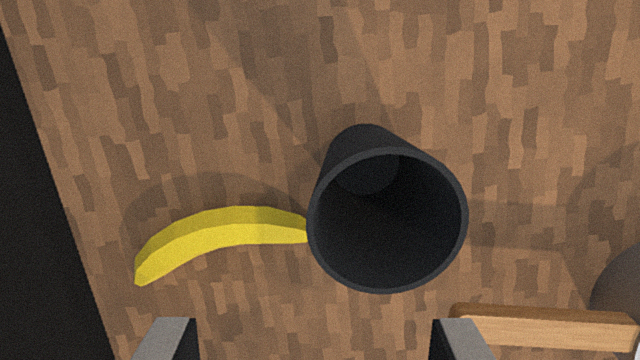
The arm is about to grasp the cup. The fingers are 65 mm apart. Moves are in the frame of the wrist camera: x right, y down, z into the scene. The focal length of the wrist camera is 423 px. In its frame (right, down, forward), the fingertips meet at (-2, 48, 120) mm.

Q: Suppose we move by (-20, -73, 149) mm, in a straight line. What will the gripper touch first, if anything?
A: The cup

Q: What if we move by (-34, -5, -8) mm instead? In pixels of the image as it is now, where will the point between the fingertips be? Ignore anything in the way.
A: (184, 342)
